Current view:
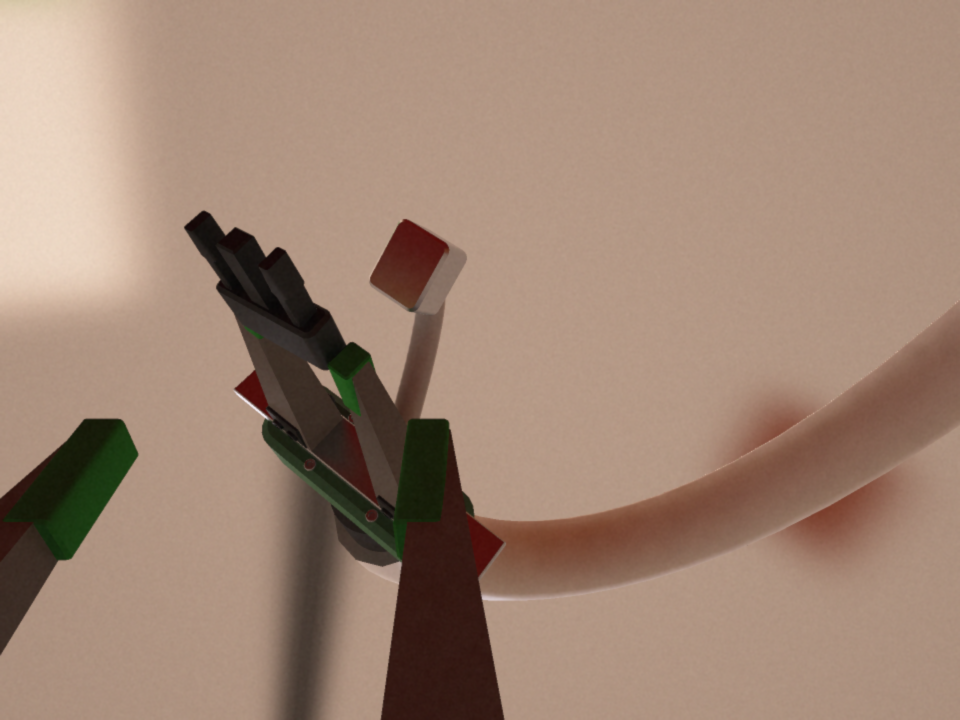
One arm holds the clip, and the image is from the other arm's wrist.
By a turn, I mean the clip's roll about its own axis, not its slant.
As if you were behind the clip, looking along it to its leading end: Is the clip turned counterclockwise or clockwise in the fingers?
clockwise
